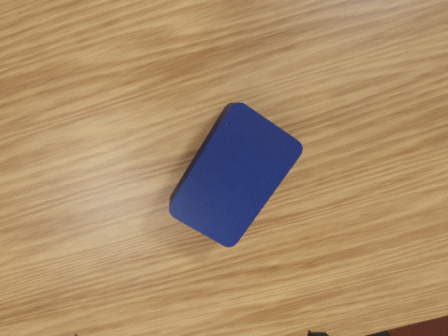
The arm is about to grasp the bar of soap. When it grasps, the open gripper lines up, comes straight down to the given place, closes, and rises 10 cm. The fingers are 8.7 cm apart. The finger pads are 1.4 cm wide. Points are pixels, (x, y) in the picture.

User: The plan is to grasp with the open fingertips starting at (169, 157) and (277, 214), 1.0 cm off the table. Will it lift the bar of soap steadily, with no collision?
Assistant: Yes
